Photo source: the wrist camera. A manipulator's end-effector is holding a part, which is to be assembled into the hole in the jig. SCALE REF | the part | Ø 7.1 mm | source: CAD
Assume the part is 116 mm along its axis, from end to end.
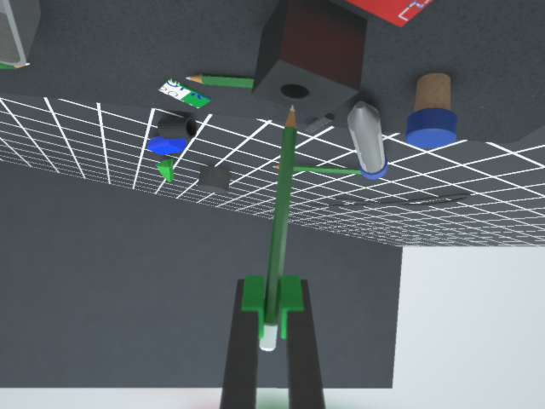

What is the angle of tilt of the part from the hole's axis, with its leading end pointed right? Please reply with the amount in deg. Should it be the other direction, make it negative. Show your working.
Leading end at [292, 105]
50 mm back along its center line: [282, 204]
If it were straight, that would be at [278, 203]
The difference has a component of 4.3 px right
At about 2.12 px/mm, that's 4.3 / 2.12 = 2.0 mm
Its back end leans asin(2.0 / 50) = 2° that way, so its leading end points left
Final answer: -2

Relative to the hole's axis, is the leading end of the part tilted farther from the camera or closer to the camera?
Closer

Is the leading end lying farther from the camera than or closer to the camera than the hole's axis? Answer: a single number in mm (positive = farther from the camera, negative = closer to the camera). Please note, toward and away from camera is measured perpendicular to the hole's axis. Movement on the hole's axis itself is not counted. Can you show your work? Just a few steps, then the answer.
Leading end at [292, 105], hole at [294, 92]
Gap along the axis ≈ 4.1 mm
Pushed straight in, it lands at [293, 98]
Its miss has a component of 5.2 px farther from the camera
Scale that way ≈ 1.04 px/mm
Offset = 5.2 / 1.04 = 5.0 mm
Final answer: +5.0

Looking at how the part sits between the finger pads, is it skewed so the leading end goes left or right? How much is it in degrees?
Right, 6°

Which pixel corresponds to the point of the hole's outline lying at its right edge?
[308, 95]

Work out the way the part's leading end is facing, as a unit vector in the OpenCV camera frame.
[0.11, -0.98, 0.15]
